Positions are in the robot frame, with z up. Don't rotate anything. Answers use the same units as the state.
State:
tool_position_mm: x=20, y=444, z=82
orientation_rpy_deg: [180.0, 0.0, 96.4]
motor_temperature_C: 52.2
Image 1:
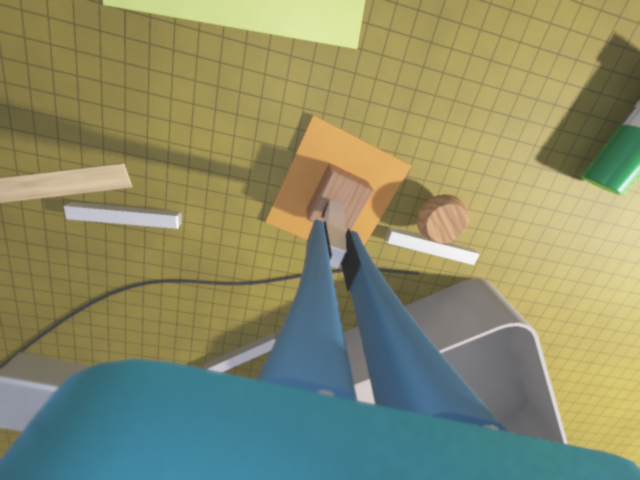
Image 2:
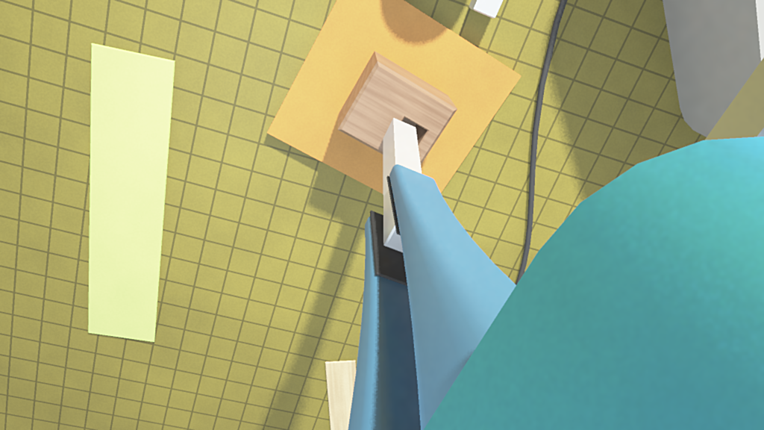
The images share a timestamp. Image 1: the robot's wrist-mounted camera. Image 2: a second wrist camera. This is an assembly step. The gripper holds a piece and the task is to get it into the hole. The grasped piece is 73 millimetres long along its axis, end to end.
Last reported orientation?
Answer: [180.0, 0.0, 96.4]
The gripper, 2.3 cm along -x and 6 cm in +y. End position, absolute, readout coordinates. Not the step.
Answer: x=-3, y=504, z=82
